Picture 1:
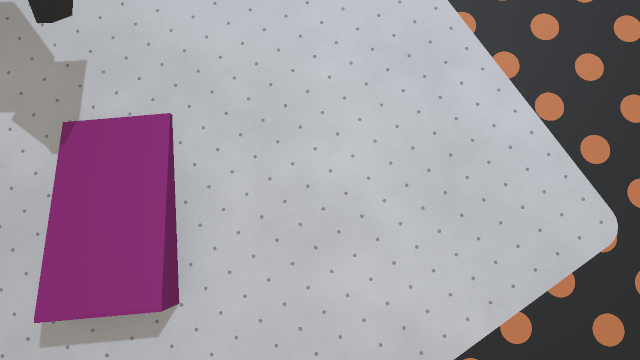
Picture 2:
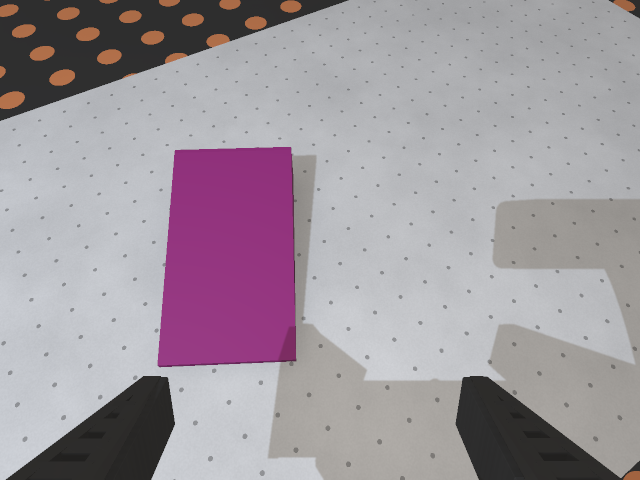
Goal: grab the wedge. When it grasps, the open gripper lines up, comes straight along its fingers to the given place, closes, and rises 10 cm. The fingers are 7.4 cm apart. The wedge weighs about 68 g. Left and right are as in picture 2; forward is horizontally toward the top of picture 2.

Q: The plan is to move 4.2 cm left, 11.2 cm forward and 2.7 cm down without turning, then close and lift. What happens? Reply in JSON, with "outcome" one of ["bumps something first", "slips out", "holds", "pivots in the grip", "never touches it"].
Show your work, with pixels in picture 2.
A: Open fingertips: (144, 147) and (306, 148)
Their height above the table: 3.4 cm
Way in: clear.
Between the pads: nothing. They close 0.9 cm short of it.
Answer: {"outcome": "never touches it"}

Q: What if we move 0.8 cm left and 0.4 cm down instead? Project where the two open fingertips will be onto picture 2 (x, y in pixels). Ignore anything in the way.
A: (147, 402) and (425, 402)

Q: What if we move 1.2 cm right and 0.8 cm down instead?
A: (224, 404) and (493, 404)

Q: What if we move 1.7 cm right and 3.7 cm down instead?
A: (258, 416) and (475, 416)

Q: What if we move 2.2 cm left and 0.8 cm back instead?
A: (77, 435) and (376, 435)

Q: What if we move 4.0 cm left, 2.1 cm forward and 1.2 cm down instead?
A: (68, 333) and (307, 334)

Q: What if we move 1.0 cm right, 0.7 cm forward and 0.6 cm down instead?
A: (220, 378) and (484, 378)
